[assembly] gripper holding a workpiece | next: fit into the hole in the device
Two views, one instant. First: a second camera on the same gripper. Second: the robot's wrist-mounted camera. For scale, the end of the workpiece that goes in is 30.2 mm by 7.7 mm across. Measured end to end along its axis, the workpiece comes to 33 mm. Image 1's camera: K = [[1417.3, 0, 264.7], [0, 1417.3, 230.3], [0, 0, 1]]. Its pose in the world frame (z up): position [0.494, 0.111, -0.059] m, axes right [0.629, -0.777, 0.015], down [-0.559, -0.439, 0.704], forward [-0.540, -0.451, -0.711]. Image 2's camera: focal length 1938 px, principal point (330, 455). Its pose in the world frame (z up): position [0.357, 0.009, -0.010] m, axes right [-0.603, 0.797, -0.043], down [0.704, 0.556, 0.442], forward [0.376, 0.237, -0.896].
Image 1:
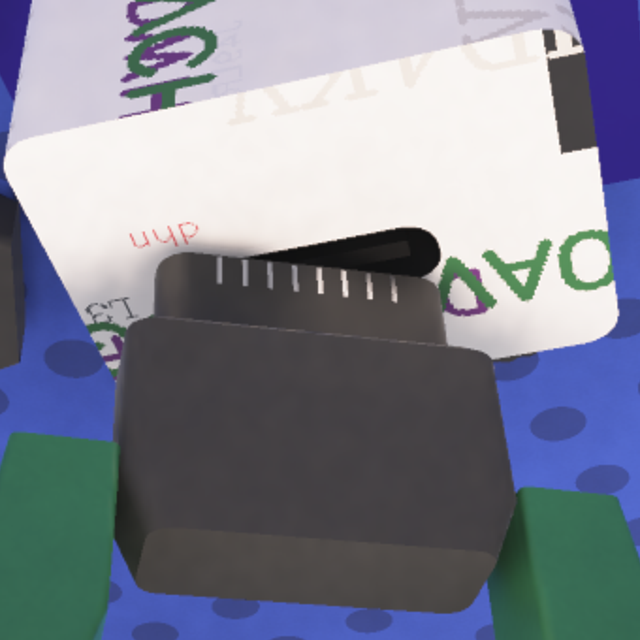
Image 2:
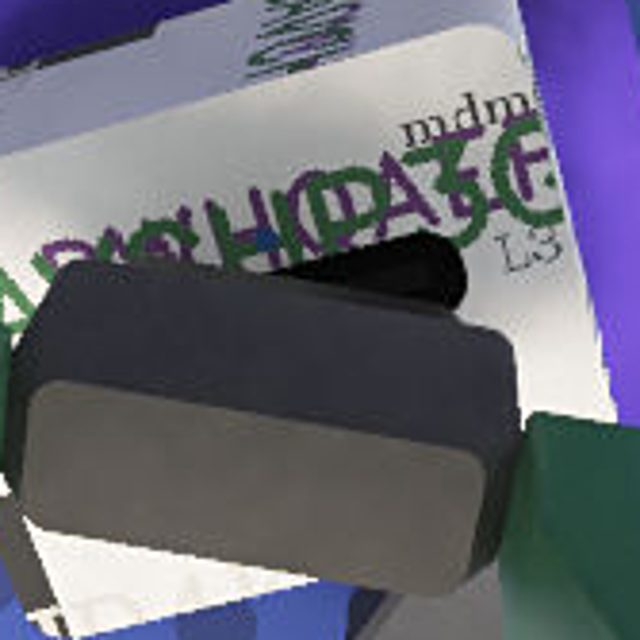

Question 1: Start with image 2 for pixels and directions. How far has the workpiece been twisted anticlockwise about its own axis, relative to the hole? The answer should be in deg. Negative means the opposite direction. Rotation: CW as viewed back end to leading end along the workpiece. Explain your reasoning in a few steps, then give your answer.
Across its leading end, its midline runs from (111, 290) to (464, 351)
Matched to the hole, that would run from (119, 365) to (461, 275)
So it's rolled about 26° clockwise
Answer: -26
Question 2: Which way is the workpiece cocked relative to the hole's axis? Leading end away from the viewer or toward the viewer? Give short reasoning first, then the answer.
If it were straight, the workpiece would be seen about 23° from end-on
It's seen about 21° from end-on
Its back end leans 23 - 21 = 2° toward the viewer, so its leading end points away from the viewer
Answer: Away
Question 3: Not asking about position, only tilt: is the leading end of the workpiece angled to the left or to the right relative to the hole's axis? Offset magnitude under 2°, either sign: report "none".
none
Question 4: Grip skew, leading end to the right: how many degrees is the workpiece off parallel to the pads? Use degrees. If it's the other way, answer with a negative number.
1
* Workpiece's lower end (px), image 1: (298, 287)
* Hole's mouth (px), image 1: (297, 274)
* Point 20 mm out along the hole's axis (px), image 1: (303, 426)
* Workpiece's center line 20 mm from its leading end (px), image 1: (307, 446)
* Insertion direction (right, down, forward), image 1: [-0.01, -0.70, 0.71]
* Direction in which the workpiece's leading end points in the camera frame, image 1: [-0.03, -0.73, 0.68]
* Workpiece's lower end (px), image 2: (288, 321)
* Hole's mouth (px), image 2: (290, 312)
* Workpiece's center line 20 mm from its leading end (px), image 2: (267, 414)
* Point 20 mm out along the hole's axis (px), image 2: (274, 413)
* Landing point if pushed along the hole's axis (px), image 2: (289, 312)
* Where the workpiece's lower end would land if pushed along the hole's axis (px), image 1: (298, 274)
